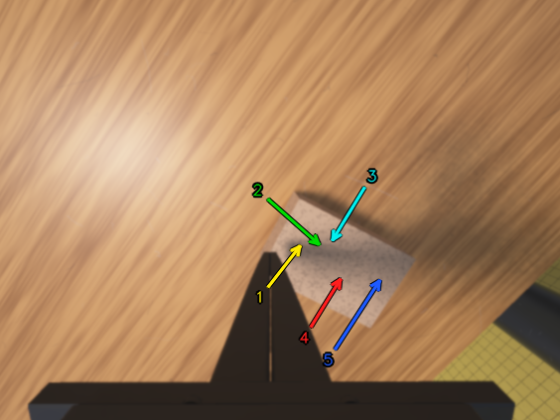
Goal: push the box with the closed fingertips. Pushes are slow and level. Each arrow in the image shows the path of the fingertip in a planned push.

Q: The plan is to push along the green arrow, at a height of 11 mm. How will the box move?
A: It slides along with almost no turn.
